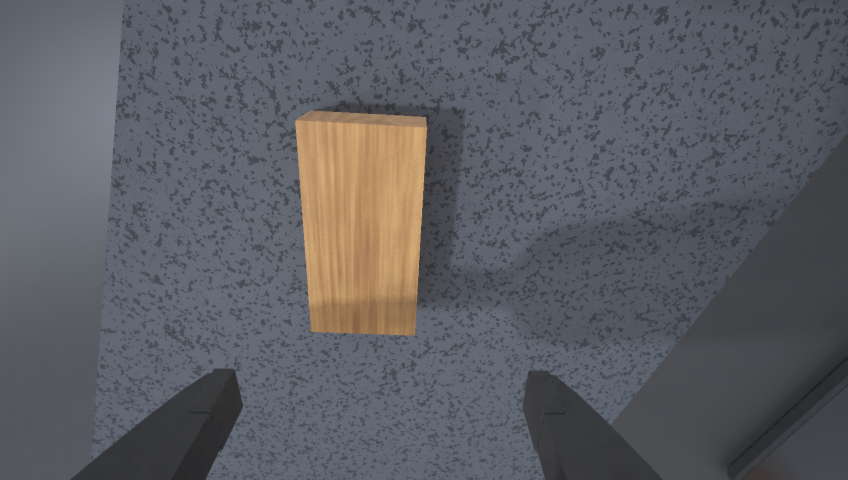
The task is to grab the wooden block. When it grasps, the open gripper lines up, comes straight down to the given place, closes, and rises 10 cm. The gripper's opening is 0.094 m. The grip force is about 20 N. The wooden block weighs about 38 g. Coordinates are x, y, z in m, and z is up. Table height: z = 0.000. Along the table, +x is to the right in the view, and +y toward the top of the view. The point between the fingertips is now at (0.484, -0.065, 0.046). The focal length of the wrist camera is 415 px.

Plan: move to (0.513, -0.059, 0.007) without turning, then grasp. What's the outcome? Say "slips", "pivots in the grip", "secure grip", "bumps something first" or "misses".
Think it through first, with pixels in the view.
Open fingertips: (346, 303) and (574, 305)
Their height above the table: 0.007 m
Way in: a finger hits the wooden block at (338, 304).
Answer: bumps something first

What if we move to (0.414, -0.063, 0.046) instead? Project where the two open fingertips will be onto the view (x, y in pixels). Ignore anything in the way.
(21, 383) and (314, 385)

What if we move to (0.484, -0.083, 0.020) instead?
(273, 371) and (505, 372)

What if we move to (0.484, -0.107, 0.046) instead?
(261, 472) and (513, 472)
